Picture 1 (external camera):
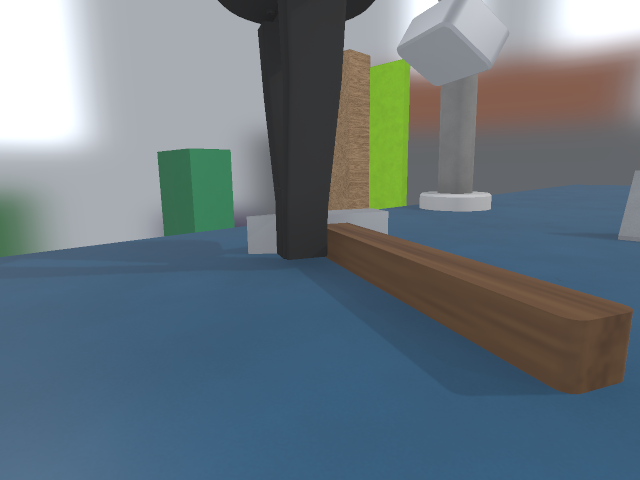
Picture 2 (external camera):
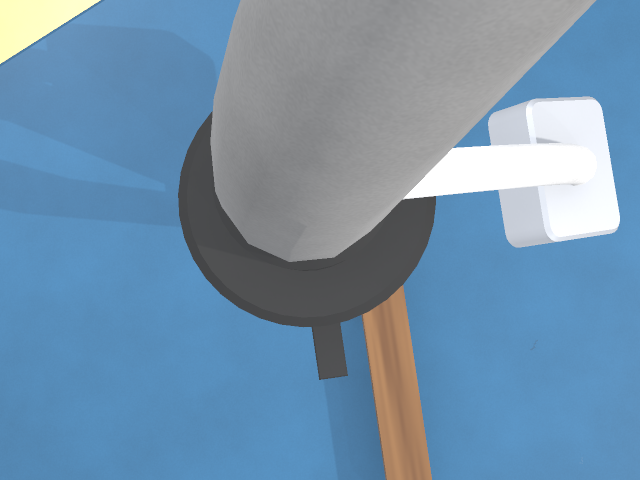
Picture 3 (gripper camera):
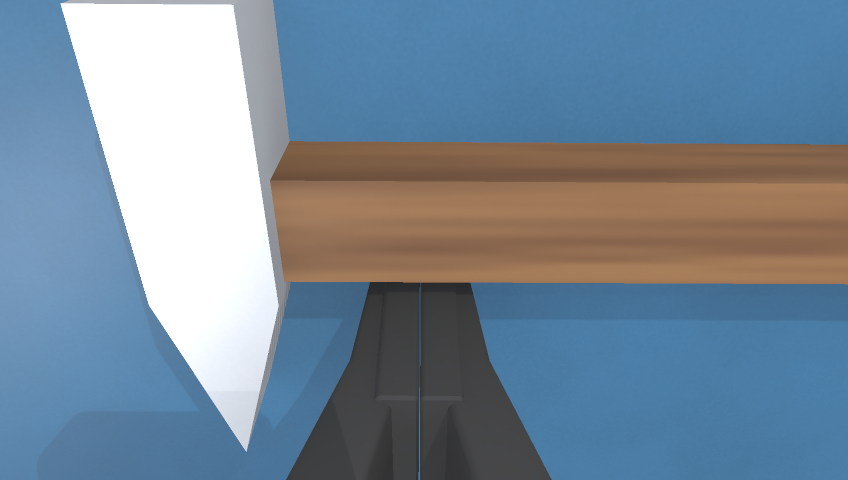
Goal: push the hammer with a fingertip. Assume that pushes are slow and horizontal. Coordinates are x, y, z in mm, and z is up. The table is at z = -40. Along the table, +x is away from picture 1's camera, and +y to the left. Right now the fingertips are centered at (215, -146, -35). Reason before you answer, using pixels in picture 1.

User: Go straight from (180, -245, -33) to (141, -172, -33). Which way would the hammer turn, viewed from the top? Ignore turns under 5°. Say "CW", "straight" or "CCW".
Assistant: Center of mass: (335, 232)
Path: (509, 265) to (363, 293)
Looking along the push, its line passes 99 mm left of the center of mass.
Pushing on the left turns it clockwise.
Answer: CW
